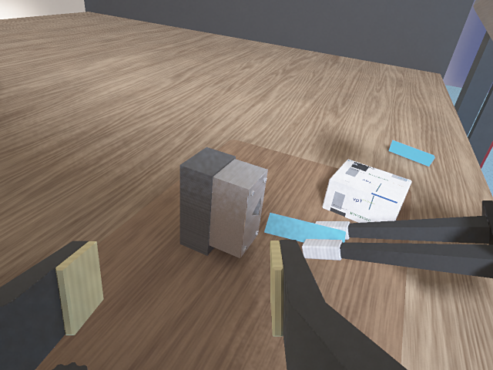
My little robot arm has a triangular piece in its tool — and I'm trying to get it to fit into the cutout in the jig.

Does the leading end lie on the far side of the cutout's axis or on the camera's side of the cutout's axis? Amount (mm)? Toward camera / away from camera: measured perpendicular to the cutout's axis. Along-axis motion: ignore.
Can't tell exactly from this view: probably between 11 mm to the camera's side and 1 mm to the far side. A closer look or another angle would help.

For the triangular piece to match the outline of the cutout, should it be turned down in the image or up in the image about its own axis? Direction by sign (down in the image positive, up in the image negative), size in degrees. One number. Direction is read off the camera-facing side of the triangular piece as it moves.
5

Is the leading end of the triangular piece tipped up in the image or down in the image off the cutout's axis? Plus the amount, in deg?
6° down

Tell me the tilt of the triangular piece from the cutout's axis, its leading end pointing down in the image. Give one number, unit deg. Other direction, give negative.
6

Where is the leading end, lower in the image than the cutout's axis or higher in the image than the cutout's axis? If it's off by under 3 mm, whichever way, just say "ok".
lower

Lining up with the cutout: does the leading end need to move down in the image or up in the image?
up

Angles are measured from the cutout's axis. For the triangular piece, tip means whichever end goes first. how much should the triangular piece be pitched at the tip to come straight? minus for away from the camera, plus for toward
-8°

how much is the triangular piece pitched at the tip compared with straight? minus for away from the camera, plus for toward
+8°
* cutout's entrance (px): (257, 208)
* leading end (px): (267, 225)
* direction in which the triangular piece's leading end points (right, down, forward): [-0.96, -0.22, 0.19]
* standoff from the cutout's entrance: 11 mm
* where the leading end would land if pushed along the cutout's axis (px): (252, 219)
